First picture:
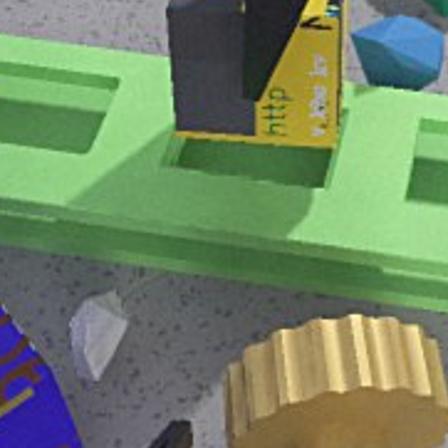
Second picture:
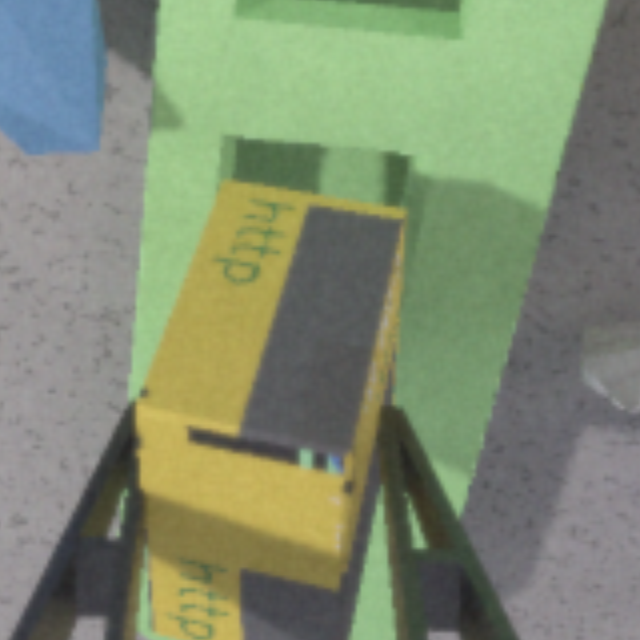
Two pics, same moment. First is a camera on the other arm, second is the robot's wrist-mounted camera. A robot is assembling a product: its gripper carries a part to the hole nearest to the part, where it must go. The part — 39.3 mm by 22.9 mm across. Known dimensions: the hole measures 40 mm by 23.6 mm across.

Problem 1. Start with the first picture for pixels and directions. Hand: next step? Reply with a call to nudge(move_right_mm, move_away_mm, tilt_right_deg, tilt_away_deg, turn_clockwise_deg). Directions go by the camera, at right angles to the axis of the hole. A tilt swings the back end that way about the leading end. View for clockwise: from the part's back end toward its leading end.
nudge(-2.1, 0.8, -4, -11, 6)
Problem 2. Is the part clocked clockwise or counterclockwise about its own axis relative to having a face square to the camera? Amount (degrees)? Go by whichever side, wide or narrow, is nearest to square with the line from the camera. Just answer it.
9° clockwise
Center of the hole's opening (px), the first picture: (256, 137)
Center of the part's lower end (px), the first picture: (262, 115)
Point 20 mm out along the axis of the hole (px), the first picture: (251, 86)
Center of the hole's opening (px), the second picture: (308, 266)
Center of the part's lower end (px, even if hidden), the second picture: (311, 304)
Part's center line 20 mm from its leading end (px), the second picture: (278, 422)
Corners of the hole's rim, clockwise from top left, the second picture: (236, 147), (418, 166), (374, 373), (211, 355)
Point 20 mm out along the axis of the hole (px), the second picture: (309, 380)
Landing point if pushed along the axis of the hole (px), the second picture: (311, 254)
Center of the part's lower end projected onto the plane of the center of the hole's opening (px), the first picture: (265, 138)
